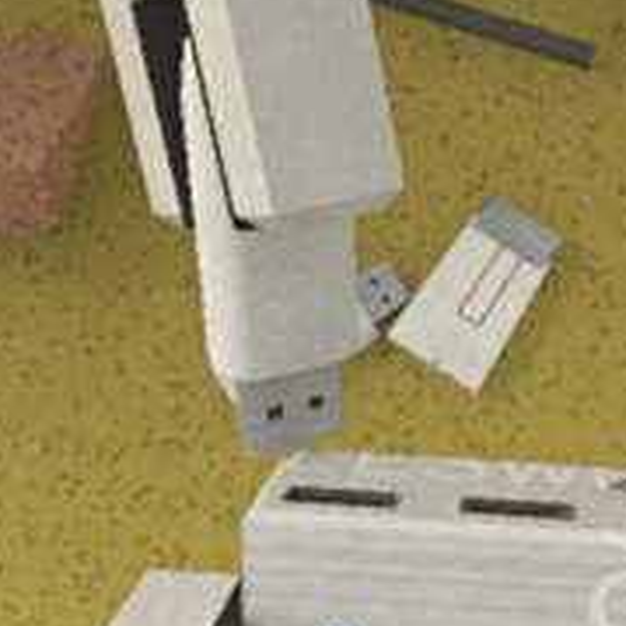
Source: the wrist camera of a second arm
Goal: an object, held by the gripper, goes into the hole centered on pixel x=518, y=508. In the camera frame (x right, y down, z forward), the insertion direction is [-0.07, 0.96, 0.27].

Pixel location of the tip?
(291, 437)
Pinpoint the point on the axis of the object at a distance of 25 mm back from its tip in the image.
(279, 256)
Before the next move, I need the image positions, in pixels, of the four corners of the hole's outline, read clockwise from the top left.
(465, 497), (572, 504), (573, 519), (462, 512)
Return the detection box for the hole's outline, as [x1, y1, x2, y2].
[462, 497, 573, 519]
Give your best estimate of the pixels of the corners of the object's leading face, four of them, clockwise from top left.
(239, 441), (328, 418), (342, 434), (252, 458)
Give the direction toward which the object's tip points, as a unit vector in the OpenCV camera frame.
[-0.05, 0.85, 0.53]
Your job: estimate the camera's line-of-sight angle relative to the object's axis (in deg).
58°
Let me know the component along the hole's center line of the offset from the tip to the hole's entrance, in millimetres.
2 mm
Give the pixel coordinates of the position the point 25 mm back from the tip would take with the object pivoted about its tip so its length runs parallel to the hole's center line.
(294, 240)
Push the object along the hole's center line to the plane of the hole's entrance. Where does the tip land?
(291, 449)
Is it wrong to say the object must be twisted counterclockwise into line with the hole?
Yes
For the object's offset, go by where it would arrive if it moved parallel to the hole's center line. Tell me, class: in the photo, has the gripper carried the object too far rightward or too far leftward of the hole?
It has carried it too far leftward.
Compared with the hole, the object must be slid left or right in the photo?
Right
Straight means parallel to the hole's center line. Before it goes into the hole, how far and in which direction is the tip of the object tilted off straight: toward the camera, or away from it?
16° away from the camera
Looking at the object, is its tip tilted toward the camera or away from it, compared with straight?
away
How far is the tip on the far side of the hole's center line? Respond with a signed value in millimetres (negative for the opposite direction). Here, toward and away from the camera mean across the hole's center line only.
+19
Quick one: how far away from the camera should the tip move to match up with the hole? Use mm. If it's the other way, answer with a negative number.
-19
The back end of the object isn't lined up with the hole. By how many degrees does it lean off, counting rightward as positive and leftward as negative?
-2°
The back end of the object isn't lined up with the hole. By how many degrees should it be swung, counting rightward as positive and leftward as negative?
+2°
